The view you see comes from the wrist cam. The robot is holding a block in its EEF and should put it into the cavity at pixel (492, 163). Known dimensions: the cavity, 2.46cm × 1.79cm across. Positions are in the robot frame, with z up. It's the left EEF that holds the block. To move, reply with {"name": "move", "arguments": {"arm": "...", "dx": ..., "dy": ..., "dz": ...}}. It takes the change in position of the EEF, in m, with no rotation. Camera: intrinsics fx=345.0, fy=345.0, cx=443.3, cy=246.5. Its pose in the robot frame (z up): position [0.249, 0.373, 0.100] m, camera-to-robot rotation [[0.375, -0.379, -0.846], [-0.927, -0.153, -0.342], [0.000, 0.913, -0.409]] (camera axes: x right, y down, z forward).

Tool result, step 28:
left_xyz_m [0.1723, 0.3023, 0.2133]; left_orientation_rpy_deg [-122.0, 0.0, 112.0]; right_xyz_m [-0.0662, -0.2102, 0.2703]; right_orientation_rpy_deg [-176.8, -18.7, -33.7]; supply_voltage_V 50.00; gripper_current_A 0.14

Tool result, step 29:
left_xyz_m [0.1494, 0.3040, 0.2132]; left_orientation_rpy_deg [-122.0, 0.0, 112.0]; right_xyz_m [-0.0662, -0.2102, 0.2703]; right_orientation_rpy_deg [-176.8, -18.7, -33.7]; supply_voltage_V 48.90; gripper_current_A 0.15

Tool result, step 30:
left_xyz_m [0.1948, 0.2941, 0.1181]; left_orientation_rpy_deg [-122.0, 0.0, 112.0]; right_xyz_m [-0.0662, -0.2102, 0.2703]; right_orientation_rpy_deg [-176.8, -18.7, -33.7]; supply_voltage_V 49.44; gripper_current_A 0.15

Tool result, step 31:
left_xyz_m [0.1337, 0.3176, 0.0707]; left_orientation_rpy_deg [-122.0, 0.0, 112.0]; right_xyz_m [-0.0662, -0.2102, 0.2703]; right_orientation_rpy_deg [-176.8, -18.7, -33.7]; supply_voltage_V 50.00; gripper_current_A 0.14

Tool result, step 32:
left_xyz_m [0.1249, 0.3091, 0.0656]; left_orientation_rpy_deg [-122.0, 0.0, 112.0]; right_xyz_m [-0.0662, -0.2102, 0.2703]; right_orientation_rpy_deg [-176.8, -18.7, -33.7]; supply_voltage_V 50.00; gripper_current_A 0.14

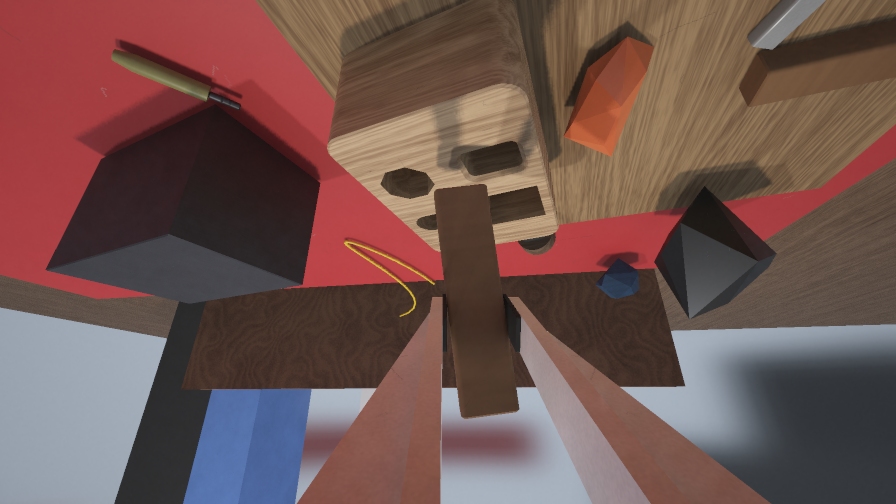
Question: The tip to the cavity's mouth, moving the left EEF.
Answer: {"name": "move", "arguments": {"arm": "left", "dx": 0.0045, "dy": -0.0137, "dz": -0.0149}}
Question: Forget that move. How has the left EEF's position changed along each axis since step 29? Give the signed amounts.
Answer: [-0.0245, 0.0051, -0.1476]
